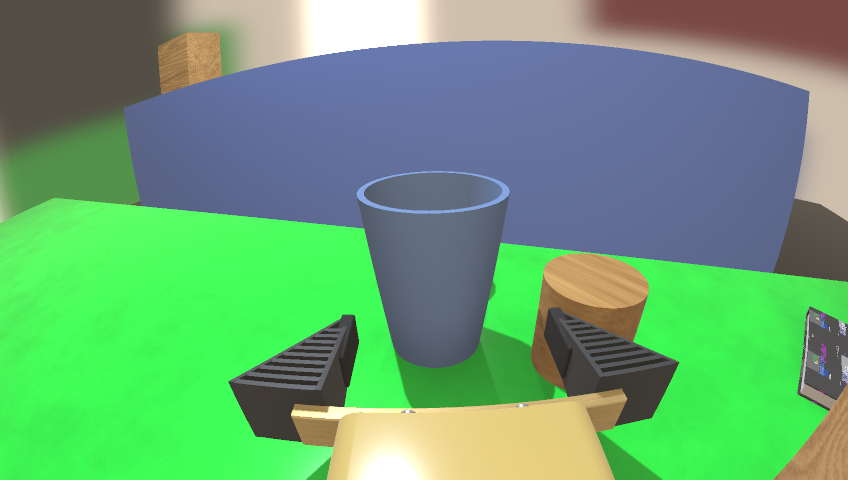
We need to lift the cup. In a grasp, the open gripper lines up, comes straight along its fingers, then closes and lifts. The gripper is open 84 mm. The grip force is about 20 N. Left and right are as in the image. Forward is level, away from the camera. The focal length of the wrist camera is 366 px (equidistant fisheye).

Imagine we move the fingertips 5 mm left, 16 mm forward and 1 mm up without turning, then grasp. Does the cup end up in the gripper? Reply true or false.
false

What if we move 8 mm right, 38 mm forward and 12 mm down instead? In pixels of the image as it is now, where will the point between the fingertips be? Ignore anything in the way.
(462, 302)

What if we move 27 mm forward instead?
(449, 294)

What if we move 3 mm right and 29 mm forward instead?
(455, 291)

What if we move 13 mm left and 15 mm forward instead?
(423, 309)
